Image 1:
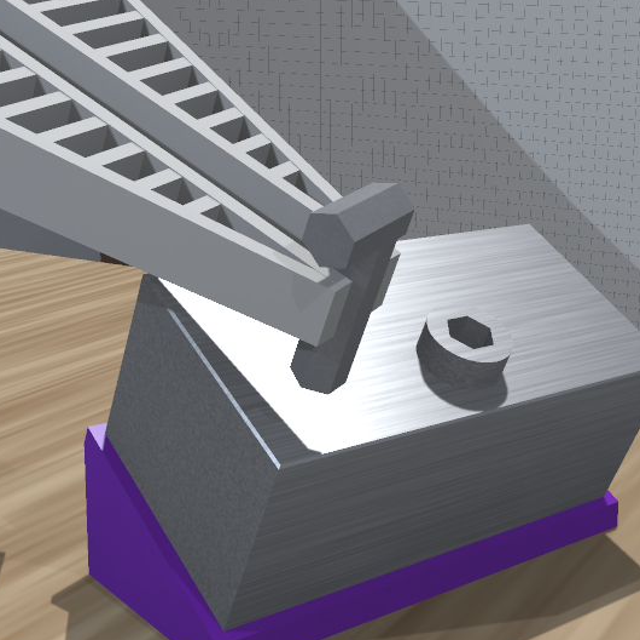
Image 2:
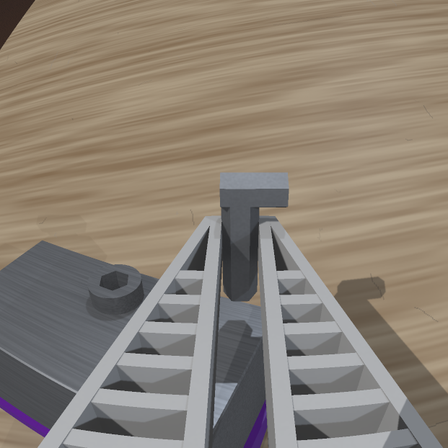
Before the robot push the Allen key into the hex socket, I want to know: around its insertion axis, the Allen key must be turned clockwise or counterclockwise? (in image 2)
Clockwise

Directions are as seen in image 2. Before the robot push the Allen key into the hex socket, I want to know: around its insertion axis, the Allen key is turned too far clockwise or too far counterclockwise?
Too far counterclockwise

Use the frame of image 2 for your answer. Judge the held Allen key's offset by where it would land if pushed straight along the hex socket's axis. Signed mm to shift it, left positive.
37.3 mm

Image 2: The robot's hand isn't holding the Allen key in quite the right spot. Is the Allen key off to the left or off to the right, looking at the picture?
It's off to the right.

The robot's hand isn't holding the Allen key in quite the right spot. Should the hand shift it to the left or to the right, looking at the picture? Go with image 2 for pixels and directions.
It should shift it to the left.

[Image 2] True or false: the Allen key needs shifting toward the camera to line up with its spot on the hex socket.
False

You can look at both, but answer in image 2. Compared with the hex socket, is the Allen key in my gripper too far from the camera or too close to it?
It's too close to the camera.

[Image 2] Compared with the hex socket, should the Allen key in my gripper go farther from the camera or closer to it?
It should go farther from the camera.
